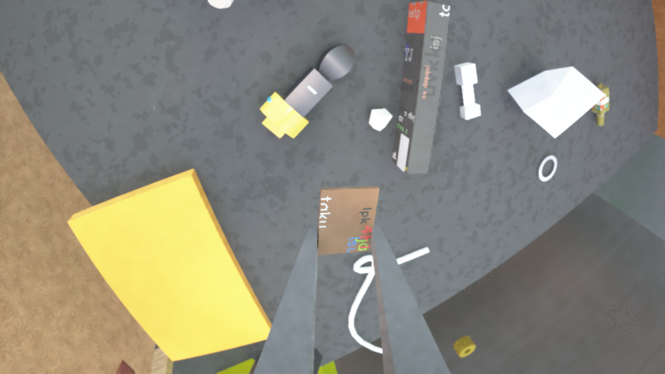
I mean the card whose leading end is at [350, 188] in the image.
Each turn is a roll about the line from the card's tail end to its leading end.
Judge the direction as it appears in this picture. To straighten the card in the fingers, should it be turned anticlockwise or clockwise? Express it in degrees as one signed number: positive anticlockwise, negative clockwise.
-13
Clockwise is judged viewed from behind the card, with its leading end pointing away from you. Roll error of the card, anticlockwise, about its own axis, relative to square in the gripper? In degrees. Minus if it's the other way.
-13
